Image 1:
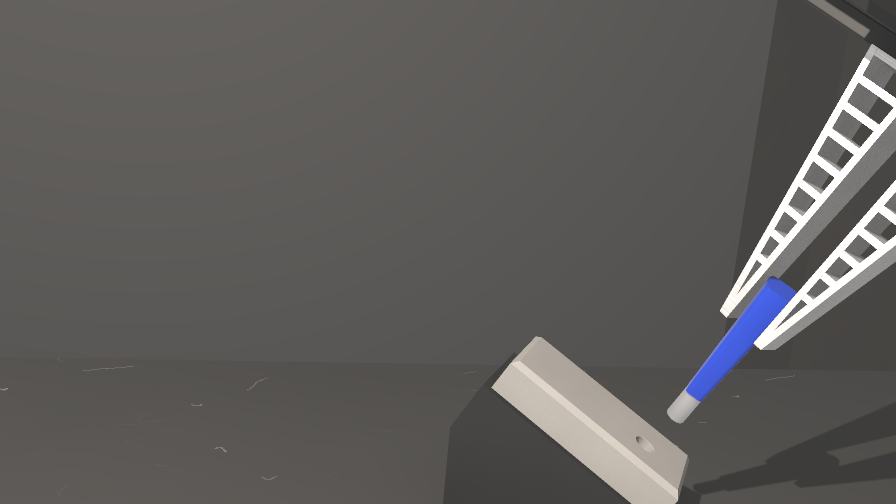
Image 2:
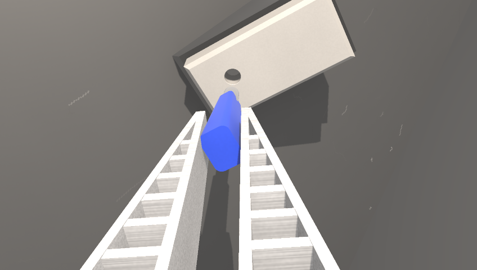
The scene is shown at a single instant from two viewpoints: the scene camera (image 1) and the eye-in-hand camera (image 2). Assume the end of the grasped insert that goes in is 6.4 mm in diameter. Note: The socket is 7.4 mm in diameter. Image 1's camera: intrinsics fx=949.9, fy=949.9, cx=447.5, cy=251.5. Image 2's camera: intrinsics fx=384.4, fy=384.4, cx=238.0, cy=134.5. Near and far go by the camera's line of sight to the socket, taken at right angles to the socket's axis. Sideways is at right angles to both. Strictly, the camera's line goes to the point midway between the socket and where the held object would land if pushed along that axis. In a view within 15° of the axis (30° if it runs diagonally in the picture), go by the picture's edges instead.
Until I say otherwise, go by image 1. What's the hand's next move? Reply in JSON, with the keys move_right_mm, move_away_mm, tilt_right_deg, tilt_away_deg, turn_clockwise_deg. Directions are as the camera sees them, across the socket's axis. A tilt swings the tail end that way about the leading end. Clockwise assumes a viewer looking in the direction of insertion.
{"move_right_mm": -1.1, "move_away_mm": -2.2, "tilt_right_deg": 1, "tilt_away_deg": 7, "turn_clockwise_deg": 0}
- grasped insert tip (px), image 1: (674, 416)
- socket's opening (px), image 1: (645, 444)
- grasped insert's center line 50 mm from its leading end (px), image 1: (768, 305)
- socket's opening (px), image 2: (232, 76)
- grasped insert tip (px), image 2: (231, 93)
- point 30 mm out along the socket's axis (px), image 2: (230, 104)
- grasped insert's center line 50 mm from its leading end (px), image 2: (223, 139)
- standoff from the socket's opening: 13.7 mm
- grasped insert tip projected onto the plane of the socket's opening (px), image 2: (232, 81)
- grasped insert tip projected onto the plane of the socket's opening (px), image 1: (649, 444)
